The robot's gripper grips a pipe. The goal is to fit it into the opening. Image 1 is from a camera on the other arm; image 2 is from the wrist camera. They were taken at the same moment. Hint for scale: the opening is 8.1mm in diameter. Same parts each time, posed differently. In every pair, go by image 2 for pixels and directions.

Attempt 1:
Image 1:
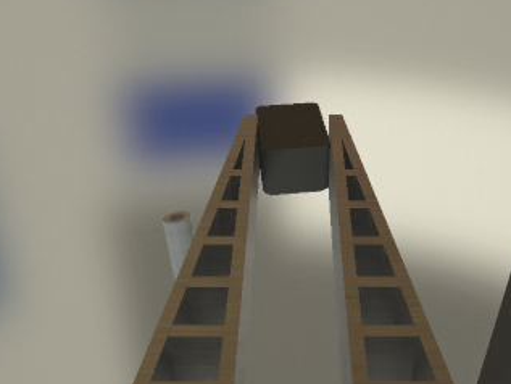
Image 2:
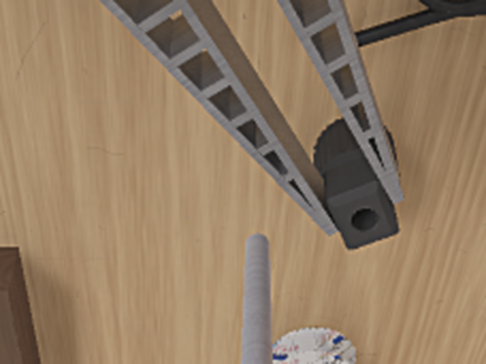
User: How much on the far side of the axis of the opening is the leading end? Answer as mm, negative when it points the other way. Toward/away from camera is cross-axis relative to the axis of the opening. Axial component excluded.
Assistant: 0
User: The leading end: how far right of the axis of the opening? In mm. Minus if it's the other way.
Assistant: -33

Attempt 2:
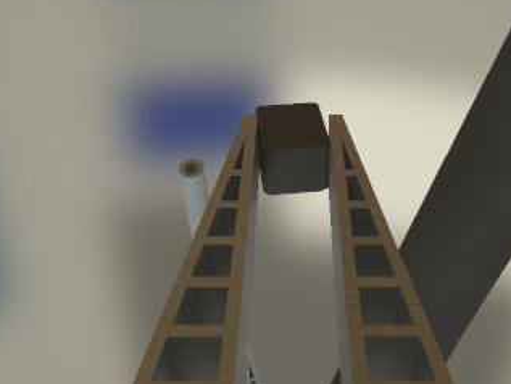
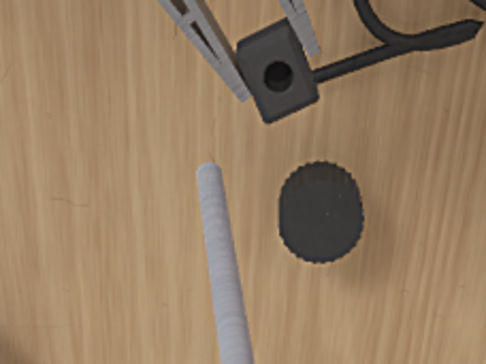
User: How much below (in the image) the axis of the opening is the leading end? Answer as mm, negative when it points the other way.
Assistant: 24
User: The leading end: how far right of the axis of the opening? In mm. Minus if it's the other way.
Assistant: -19
